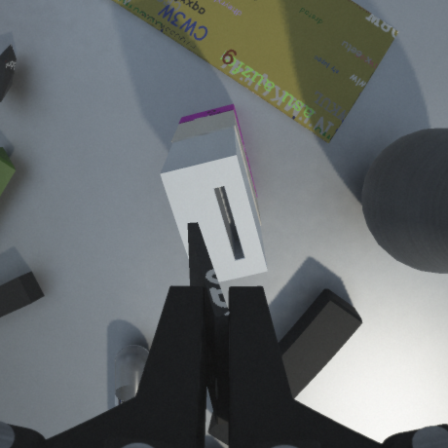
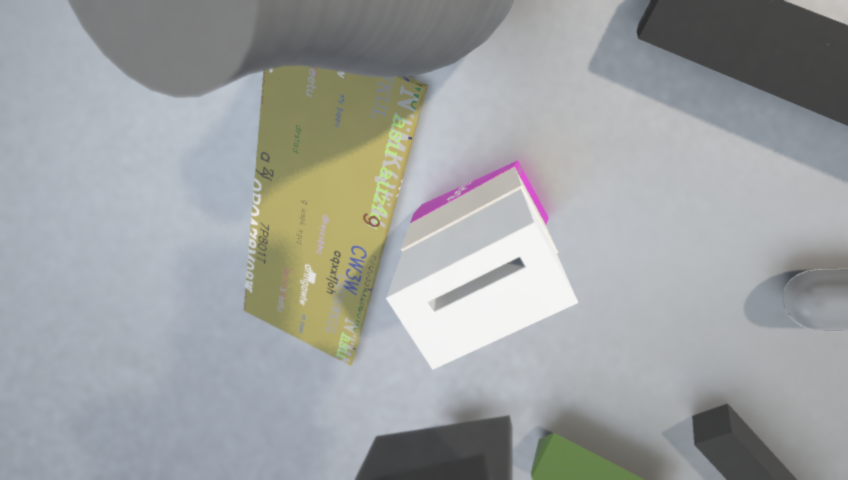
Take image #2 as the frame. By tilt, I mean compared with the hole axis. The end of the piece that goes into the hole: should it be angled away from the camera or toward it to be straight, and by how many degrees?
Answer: Toward the camera, 10°

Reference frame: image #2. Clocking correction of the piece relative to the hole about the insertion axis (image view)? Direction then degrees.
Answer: CCW 15 deg

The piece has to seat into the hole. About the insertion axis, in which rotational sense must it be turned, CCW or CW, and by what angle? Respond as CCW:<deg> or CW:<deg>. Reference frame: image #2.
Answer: CCW:15

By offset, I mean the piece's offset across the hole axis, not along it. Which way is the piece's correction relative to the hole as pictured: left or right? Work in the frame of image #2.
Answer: Right

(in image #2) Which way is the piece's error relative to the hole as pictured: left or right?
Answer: Left

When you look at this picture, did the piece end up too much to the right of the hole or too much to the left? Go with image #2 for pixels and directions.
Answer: left

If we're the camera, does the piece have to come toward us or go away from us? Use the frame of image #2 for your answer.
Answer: toward us

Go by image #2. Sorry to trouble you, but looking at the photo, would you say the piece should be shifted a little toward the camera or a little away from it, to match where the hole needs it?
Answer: toward

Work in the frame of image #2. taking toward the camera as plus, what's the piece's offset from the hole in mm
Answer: -10 mm

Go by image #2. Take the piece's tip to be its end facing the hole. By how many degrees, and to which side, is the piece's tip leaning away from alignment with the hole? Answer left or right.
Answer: 5 degrees, right

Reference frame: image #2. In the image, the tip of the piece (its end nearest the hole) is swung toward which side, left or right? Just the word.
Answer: right
